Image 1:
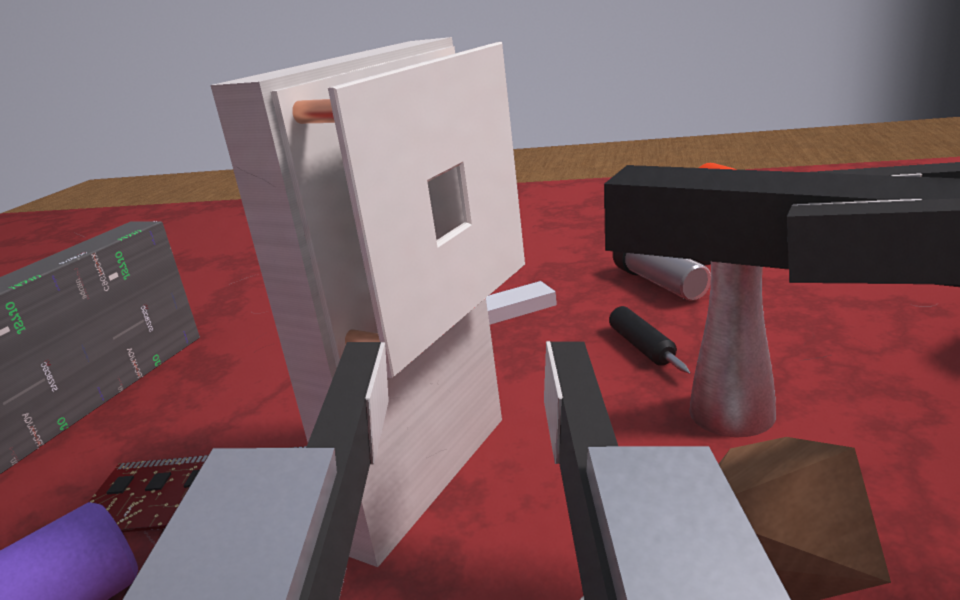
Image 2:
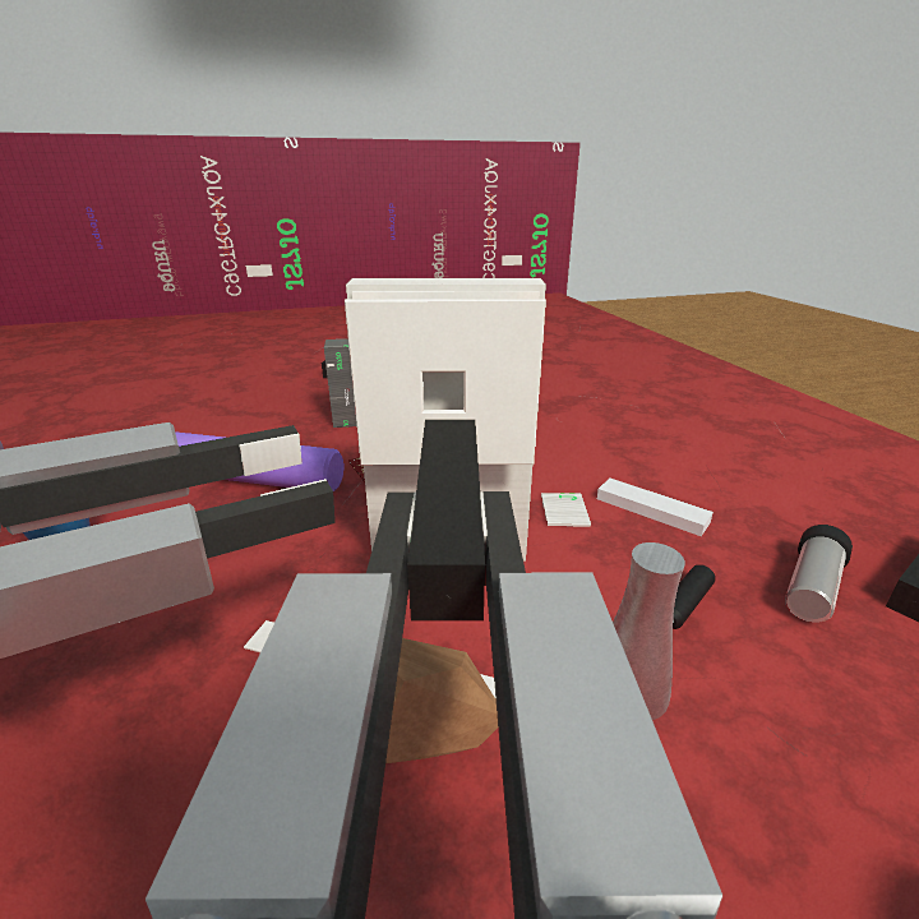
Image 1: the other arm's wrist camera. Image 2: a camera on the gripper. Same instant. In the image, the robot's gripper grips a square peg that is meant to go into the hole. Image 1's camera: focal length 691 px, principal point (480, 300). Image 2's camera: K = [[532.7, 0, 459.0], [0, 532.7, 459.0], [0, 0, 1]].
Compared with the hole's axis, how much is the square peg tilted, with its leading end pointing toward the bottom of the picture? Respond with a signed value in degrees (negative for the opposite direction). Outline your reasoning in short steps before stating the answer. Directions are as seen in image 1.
Leading end at (616, 207)
30 mm back along its center line: (752, 216)
If it were straight, that would be at (752, 212)
The difference has a component of 4.4 px toward the bottom of the picture
At about 4.78 px/mm, that's 4.4 / 4.78 = 0.9 mm
Its back end leans asin(0.9 / 30) = 2° that way, so its leading end points toward the top of the picture
Answer: -2
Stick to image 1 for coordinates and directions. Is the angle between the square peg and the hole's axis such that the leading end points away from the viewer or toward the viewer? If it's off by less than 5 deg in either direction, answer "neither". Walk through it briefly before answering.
Leading end at (616, 207)
30 mm back along its center line: (752, 216)
If it were straight, that would be at (752, 212)
The difference has a component of 0.2 px away from the viewer
At about 0.75 px/mm, that's 0.2 / 0.75 = 0.3 mm
Its back end leans asin(0.3 / 30) = 1° that way, so its leading end points toward the viewer
Answer: neither
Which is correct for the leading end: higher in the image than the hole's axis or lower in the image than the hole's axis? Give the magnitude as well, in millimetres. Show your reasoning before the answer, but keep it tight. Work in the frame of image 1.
Leading end at (616, 207), hole at (450, 203)
Gap along the axis ≈ 43.5 mm
Pushed straight in, it lands at (457, 200)
Its miss has a component of 3.1 px toward the top of the picture
Scale that way ≈ 3.86 px/mm
Offset = 3.1 / 3.86 = 0.8 mm
Answer: higher, 0.8 mm
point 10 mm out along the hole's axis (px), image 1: (484, 205)
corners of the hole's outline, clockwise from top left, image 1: (429, 182), (462, 165), (470, 222), (438, 243)
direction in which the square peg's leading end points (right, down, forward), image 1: [-0.87, -0.13, 0.48]
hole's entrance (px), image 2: (443, 392)
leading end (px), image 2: (450, 441)
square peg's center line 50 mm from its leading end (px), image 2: (448, 539)
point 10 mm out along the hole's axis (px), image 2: (442, 402)
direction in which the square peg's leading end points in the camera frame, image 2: [0.00, -0.49, 0.87]
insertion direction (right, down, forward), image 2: [-0.01, -0.47, 0.88]
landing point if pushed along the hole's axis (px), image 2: (451, 393)
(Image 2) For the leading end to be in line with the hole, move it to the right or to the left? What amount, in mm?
left, 3.2 mm
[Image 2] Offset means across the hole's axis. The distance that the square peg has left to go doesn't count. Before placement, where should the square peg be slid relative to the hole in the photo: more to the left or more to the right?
It should be slid more to the left.
